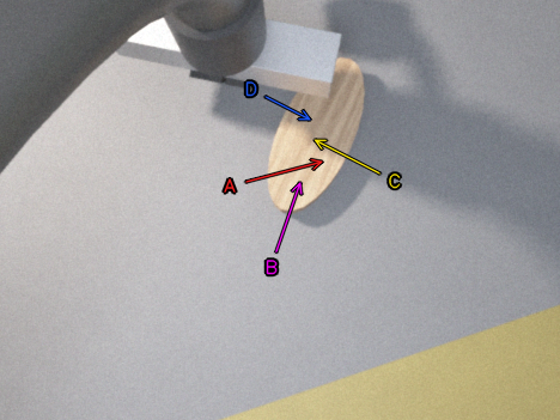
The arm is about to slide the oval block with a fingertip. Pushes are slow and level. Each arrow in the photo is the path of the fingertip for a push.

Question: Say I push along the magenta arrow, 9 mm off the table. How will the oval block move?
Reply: It slides along with almost no turn.

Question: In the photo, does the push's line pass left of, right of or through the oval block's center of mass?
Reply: Through it

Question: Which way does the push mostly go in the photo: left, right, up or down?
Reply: up

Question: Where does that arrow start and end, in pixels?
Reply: From (276, 252) to (299, 183)
